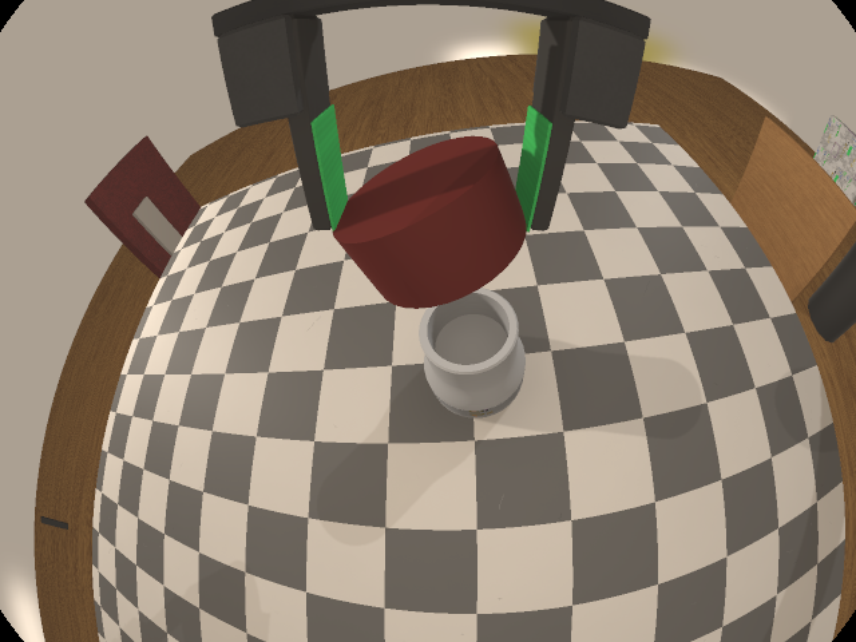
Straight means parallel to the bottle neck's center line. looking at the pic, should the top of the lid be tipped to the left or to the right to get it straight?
right
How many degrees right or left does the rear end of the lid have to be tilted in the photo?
14° right.
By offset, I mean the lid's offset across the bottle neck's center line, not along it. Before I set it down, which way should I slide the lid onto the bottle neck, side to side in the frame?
Right
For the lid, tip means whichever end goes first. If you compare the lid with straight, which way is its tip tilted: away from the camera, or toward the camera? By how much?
Toward the camera, 11 degrees
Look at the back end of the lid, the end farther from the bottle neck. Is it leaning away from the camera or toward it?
Away
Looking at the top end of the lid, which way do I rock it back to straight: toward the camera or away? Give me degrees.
Toward the camera, 11°
